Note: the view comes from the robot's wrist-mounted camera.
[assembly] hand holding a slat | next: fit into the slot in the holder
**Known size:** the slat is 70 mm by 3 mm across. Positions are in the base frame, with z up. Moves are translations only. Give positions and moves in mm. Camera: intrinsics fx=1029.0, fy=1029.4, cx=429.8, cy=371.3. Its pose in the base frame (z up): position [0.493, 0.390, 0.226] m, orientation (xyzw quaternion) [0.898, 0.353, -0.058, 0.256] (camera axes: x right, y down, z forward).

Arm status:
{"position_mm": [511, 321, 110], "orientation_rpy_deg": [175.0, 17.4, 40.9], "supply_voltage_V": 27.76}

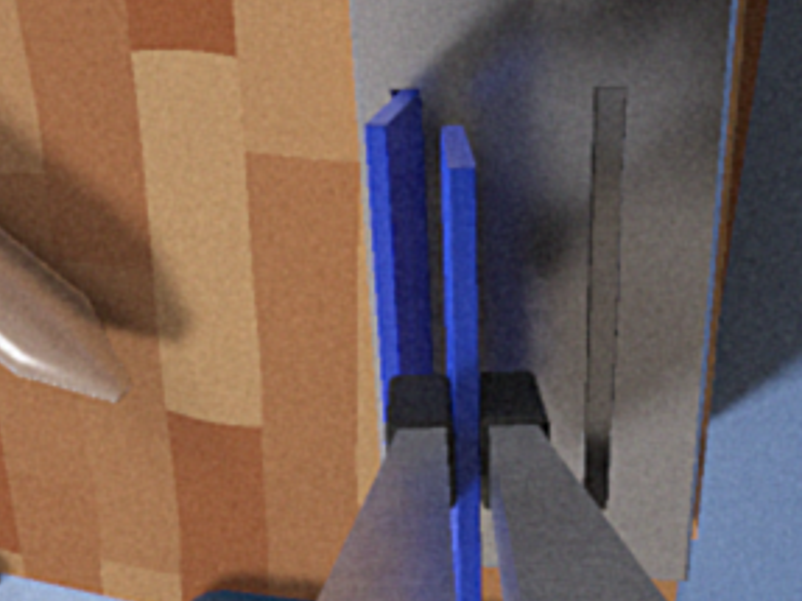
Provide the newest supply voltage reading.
27.76 V
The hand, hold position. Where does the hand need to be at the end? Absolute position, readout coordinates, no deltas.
[511, 321, 110]
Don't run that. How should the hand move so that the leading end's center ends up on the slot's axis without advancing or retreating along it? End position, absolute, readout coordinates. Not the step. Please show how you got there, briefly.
Now at [511, 321, 110]
Move by [14, 15, -2]
x: 511 + 14 = 525
y: 321 + 15 = 336
z: 110 - 2 = 108
Final answer: [525, 336, 108]
